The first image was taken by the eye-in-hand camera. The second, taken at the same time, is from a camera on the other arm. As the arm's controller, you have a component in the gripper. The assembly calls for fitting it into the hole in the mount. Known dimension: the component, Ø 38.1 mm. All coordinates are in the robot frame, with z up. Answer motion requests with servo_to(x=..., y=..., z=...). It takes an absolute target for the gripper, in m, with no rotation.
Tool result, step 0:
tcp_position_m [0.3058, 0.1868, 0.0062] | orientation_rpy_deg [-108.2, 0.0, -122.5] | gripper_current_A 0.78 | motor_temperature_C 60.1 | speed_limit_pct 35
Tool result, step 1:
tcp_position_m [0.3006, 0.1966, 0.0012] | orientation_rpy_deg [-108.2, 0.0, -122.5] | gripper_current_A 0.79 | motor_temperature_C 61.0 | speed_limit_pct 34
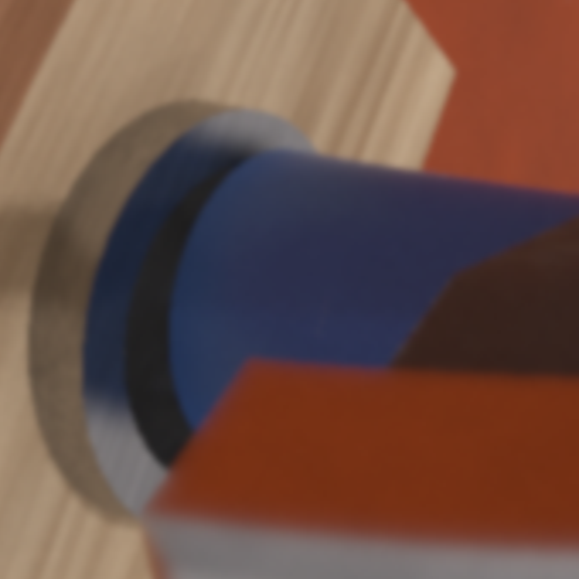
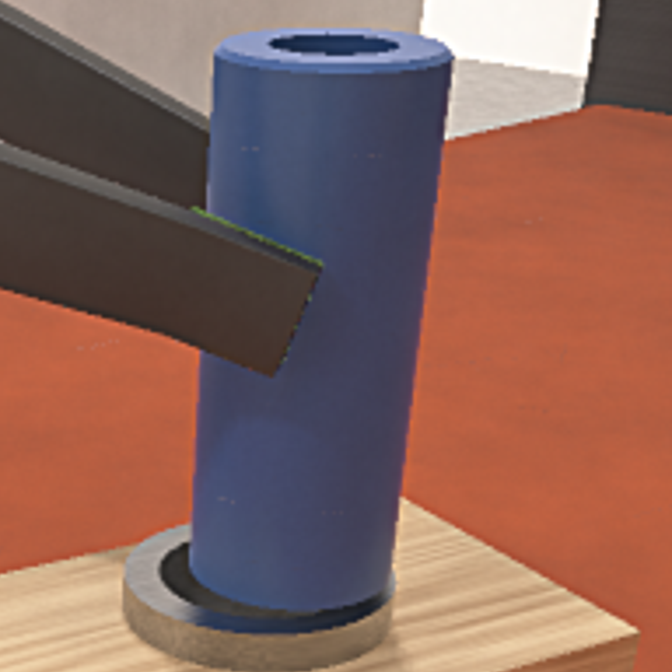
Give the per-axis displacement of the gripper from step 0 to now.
[-0.0052, 0.0098, -0.0050]
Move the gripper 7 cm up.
servo_to(x=0.3006, y=0.1966, z=0.0712)
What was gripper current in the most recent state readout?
0.79 A
